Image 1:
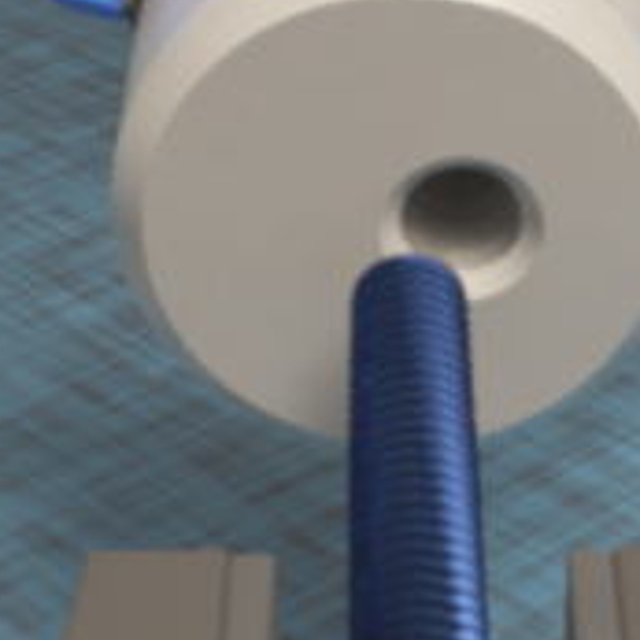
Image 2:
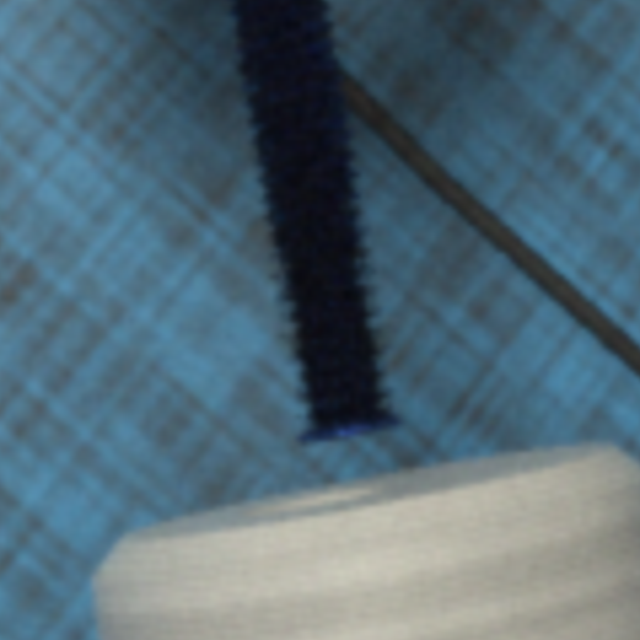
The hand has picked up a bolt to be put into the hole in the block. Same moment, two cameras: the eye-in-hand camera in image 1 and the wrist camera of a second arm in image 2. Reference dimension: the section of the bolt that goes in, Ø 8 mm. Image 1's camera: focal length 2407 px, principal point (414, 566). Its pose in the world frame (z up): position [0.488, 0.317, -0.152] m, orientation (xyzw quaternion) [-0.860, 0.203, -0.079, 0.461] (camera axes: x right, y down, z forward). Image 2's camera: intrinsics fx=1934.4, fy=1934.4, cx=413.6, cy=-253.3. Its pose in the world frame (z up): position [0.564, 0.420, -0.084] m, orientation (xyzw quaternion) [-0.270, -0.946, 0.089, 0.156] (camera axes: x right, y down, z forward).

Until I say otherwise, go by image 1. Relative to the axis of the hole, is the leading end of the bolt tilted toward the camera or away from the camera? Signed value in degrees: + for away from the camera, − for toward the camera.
-1
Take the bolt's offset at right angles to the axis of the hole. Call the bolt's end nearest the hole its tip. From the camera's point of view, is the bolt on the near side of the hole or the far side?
The far side.
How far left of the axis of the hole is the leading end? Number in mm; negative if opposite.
4
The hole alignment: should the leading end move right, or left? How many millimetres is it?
Right, 4 mm
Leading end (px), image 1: (408, 300)
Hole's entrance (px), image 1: (461, 230)
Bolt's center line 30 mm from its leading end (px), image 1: (417, 595)
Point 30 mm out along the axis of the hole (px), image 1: (475, 507)
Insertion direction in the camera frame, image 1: [-0.01, -0.63, 0.77]
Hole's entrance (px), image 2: (316, 500)
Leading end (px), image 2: (350, 435)
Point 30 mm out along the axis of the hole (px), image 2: (252, 72)
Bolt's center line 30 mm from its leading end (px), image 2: (283, 26)
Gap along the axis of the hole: 4 mm
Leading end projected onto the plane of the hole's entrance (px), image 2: (359, 489)
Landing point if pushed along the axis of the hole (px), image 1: (408, 270)
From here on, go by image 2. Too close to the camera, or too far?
Too far.
